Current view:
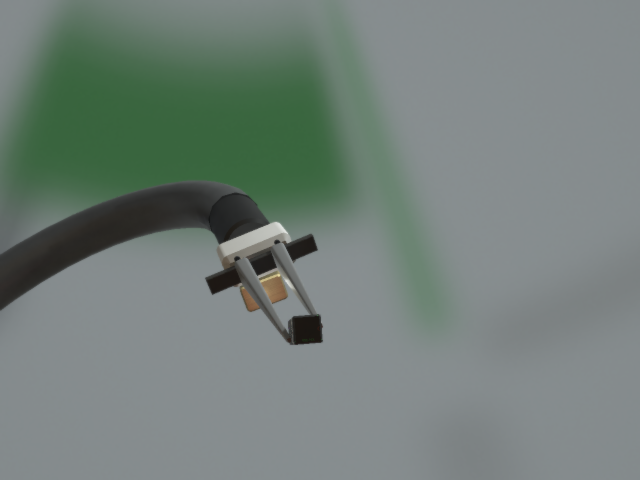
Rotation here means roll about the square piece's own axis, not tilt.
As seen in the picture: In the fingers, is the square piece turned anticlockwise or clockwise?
clockwise

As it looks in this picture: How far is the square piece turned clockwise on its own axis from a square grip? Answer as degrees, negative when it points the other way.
+19

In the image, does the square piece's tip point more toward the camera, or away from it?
toward

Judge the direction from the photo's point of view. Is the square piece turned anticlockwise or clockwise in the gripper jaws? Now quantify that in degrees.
19° clockwise
